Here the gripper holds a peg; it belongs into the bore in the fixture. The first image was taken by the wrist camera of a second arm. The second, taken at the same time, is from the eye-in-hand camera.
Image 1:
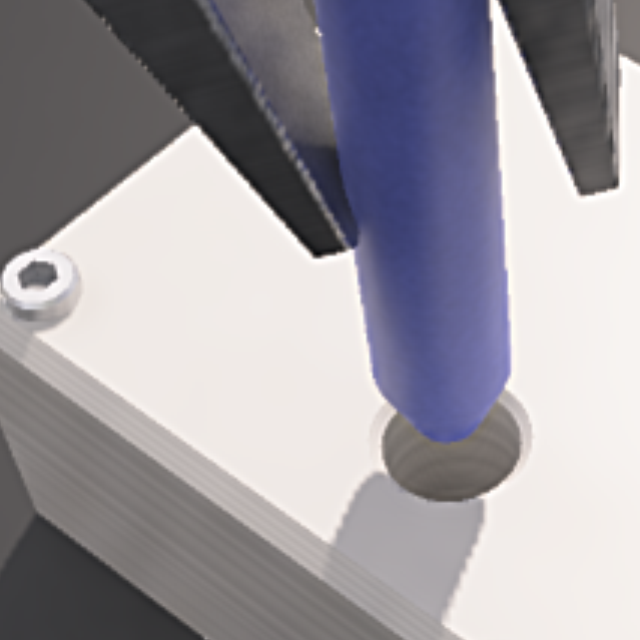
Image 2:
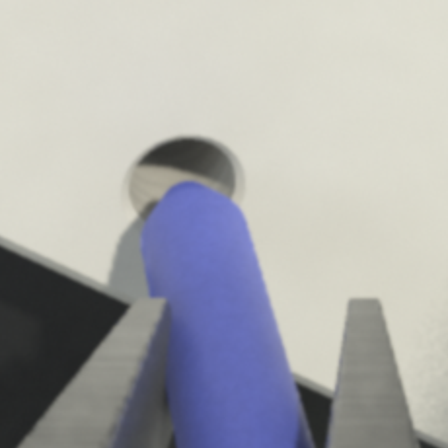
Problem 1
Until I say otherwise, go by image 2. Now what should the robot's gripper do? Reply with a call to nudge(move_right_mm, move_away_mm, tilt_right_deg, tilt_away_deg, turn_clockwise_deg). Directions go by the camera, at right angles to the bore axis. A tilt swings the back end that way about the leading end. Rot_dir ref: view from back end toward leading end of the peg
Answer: nudge(0.0, 0.1, 0, 0, 0)

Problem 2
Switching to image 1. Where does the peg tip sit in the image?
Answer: [447, 416]

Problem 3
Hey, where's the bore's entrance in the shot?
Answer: [450, 437]

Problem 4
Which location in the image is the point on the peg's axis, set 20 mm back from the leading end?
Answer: [428, 234]

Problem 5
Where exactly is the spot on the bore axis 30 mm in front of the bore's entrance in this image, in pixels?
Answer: [419, 155]

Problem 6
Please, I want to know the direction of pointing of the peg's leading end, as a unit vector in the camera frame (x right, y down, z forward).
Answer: [0.02, 0.53, 0.85]

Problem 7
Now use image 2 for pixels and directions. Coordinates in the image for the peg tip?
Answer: [186, 203]

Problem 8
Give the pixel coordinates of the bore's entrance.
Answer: [183, 189]

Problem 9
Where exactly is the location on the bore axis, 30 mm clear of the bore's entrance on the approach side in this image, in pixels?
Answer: [227, 375]

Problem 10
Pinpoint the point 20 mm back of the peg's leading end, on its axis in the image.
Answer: [215, 322]

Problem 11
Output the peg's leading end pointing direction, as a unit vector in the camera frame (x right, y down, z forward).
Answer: [-0.27, -0.37, 0.89]

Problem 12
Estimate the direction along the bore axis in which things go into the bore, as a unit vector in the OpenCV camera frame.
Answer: [-0.27, -0.37, 0.89]

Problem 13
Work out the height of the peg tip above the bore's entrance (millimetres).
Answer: 2.6

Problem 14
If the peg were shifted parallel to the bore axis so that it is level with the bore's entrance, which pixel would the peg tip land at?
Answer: [183, 189]

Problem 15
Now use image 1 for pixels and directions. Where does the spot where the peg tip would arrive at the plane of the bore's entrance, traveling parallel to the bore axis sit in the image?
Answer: [449, 437]
